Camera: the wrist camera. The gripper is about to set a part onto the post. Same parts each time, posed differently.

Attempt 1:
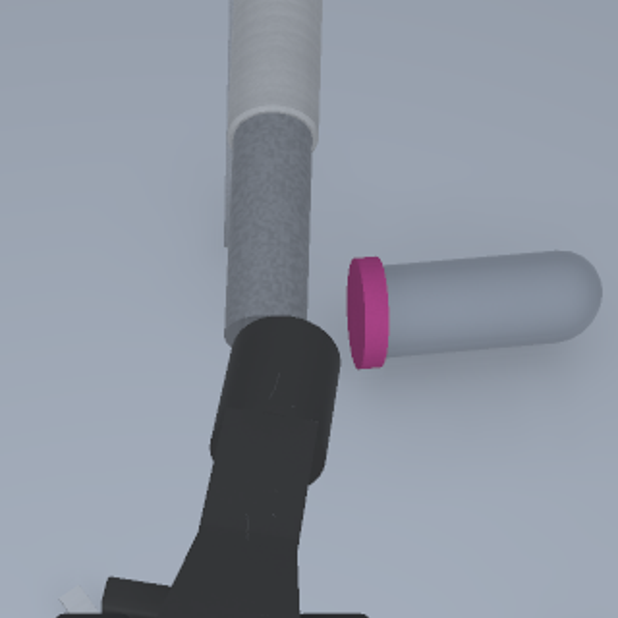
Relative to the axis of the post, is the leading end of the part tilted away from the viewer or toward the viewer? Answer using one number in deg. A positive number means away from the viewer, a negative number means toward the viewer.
19
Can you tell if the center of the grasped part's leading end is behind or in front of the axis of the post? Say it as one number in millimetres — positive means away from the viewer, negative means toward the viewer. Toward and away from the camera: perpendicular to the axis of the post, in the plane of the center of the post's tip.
0.2
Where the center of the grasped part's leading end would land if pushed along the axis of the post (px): [286, 338]

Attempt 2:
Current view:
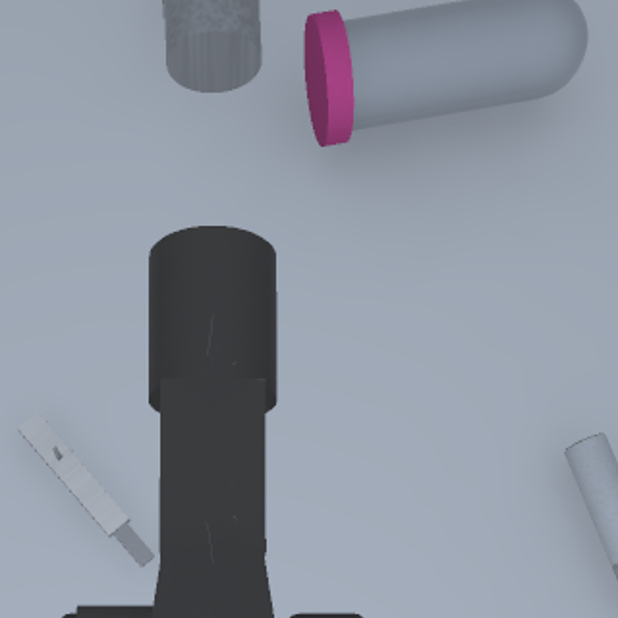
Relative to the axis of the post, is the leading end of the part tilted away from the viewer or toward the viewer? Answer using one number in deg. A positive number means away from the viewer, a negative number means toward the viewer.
0
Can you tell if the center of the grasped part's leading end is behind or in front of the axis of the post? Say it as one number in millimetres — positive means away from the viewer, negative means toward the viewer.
2.5
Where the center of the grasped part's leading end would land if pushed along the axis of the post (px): [205, 74]

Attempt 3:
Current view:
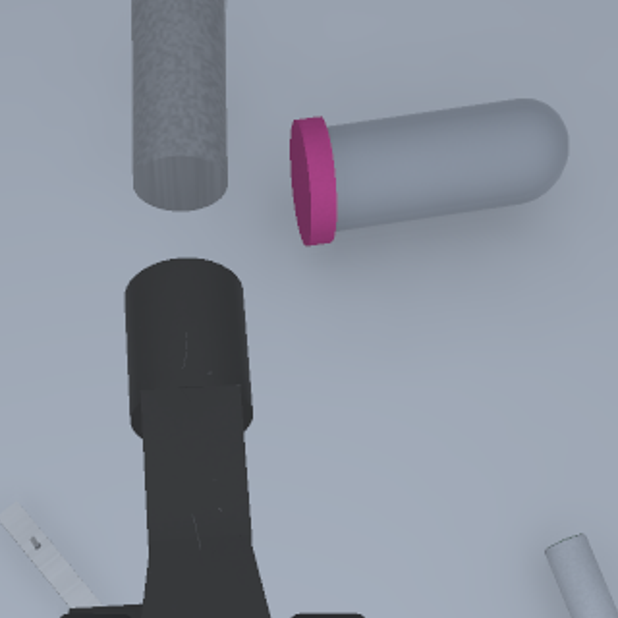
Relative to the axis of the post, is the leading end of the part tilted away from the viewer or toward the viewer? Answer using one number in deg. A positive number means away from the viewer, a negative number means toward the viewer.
8
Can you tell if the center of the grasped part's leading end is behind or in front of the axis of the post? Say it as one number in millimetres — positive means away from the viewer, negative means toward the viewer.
12.2
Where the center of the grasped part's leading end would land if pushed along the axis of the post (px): [182, 230]

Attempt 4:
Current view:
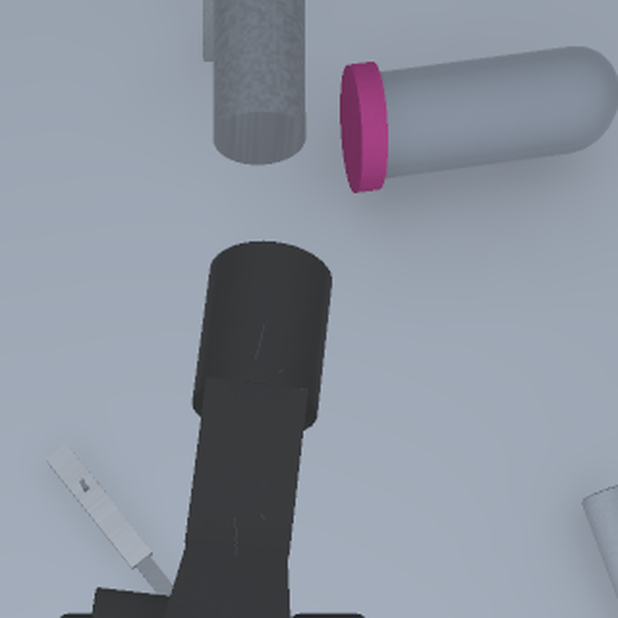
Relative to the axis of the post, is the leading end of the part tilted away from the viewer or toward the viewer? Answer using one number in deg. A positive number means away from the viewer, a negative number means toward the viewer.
5
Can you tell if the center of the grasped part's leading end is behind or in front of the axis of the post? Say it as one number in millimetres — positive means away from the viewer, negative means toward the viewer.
1.9
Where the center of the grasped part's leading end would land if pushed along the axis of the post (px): [270, 146]

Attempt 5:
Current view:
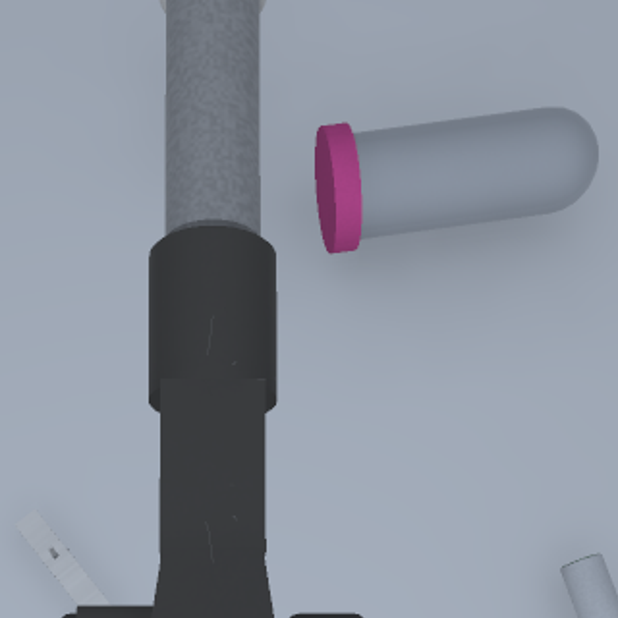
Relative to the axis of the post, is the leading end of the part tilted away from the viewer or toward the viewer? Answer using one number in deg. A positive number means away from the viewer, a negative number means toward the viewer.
0
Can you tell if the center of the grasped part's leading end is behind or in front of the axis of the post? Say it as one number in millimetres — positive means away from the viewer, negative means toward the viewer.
0.0
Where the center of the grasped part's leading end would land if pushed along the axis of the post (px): [212, 243]

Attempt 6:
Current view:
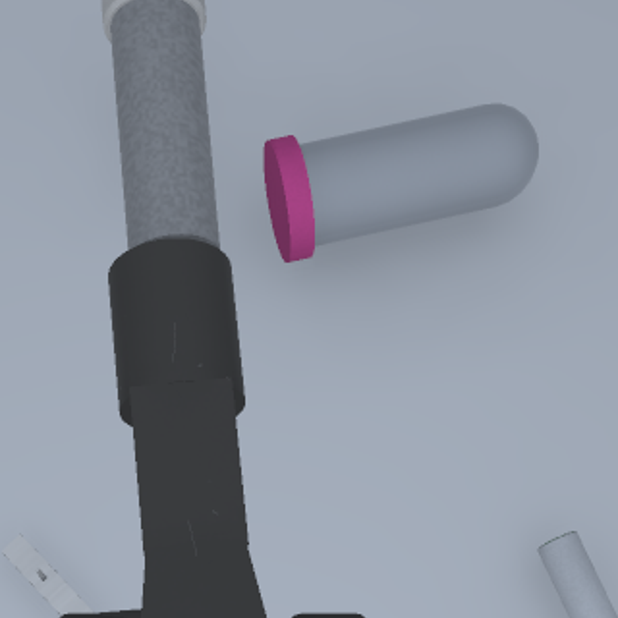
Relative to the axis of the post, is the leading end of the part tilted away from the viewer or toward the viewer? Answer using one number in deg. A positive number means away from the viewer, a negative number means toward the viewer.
3
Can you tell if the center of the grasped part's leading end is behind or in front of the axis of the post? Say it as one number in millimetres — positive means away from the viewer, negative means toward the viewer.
-1.5
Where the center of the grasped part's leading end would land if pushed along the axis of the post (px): [168, 253]

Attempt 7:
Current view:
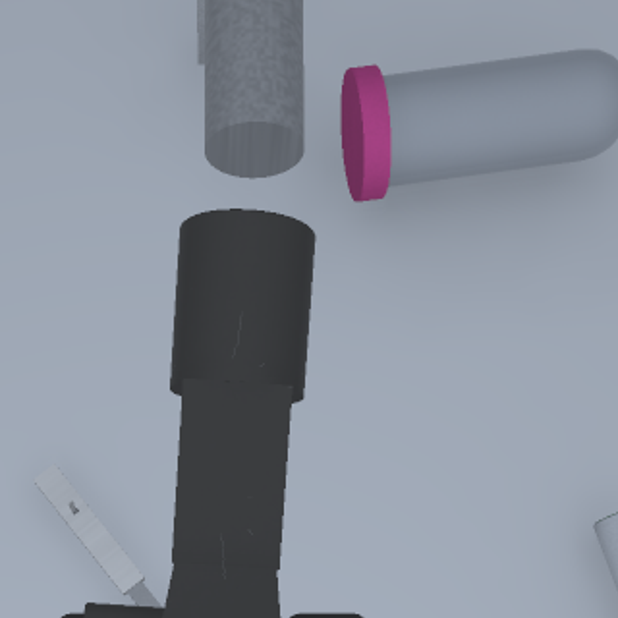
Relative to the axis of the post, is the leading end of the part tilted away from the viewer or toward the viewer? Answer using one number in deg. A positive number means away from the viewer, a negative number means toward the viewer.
-10
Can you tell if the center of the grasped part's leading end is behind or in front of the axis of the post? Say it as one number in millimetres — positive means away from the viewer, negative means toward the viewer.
-2.3
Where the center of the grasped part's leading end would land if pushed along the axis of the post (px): [247, 141]

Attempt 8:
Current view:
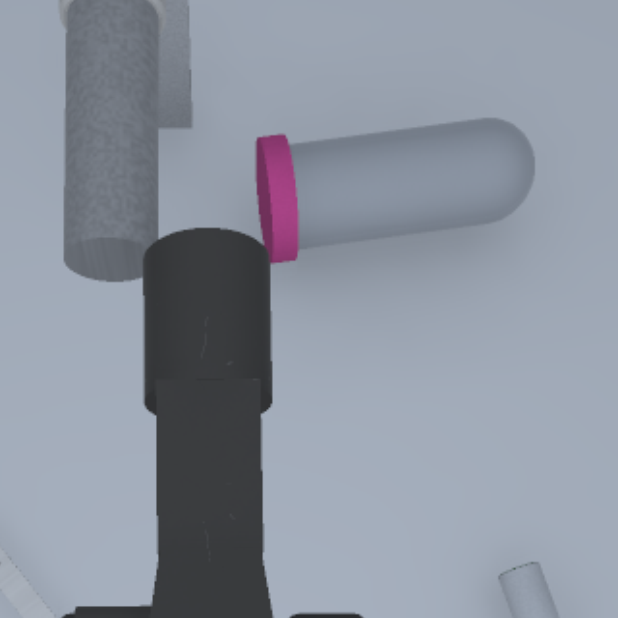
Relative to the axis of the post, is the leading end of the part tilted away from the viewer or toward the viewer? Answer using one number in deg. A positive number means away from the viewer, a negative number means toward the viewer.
1
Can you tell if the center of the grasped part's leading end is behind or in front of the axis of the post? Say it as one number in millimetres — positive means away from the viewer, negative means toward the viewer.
-1.8
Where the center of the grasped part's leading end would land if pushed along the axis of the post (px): [206, 256]
